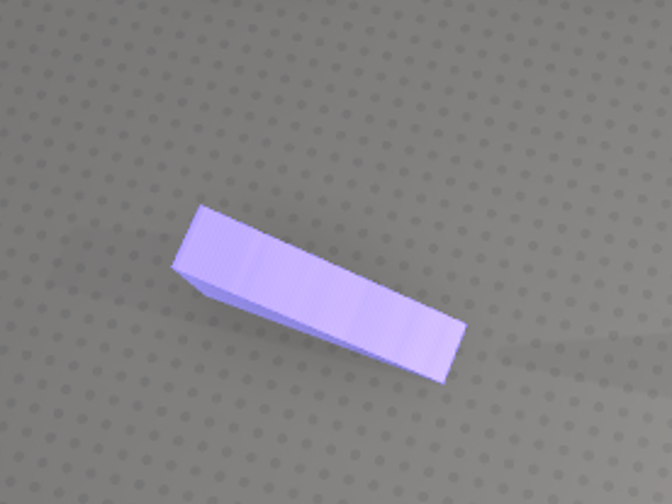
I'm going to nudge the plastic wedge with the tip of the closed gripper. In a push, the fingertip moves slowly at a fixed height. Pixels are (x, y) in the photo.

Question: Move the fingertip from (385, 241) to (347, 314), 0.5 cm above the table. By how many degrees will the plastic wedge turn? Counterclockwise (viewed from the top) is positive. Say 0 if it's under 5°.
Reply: -29

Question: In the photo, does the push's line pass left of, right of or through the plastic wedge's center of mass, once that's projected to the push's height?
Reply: Right of it
